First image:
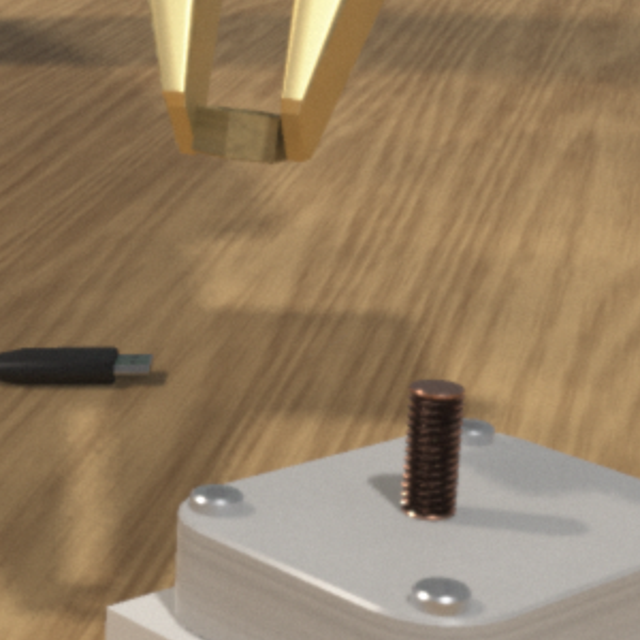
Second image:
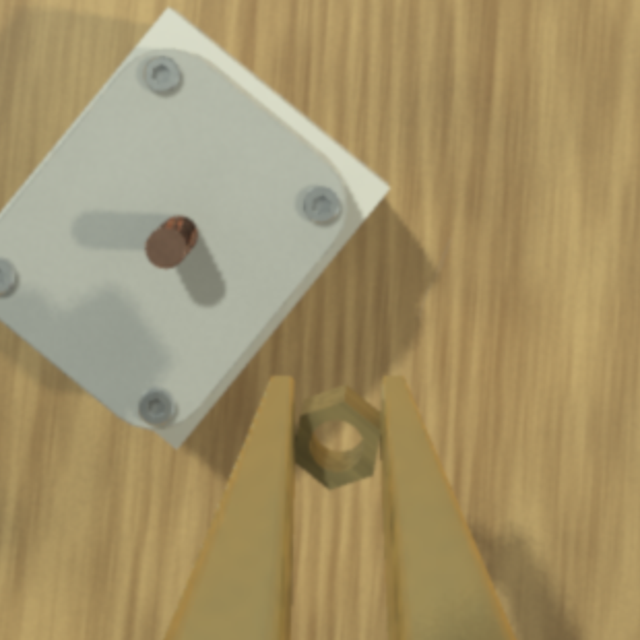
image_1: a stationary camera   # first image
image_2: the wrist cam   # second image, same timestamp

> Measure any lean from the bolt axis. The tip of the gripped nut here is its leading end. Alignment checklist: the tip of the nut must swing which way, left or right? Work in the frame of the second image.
left
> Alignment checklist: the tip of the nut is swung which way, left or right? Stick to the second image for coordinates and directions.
right
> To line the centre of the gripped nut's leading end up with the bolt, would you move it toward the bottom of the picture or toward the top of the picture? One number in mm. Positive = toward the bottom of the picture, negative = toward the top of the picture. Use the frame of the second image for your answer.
-18.5
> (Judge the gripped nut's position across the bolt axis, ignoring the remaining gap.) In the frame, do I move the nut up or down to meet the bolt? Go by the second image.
up
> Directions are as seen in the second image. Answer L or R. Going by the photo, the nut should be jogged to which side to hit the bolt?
L
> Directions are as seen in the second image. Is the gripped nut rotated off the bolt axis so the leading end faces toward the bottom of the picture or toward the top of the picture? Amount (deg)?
6 degrees up
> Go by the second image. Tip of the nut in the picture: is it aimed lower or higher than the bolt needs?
higher
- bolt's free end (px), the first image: x=437, y=386
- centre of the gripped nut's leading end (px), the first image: x=239, y=157
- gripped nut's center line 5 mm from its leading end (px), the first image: x=245, y=112
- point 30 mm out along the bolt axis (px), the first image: x=458, y=98
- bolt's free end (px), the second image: x=165, y=248
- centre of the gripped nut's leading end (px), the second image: x=339, y=426
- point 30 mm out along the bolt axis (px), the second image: x=120, y=293
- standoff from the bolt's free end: 19.2 mm
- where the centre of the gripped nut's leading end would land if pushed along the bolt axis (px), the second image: x=338, y=380
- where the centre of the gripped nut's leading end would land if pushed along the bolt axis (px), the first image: x=232, y=323
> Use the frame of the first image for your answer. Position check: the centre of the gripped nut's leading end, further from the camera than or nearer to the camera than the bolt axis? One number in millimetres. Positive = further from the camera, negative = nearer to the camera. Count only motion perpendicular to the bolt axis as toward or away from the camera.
20.7
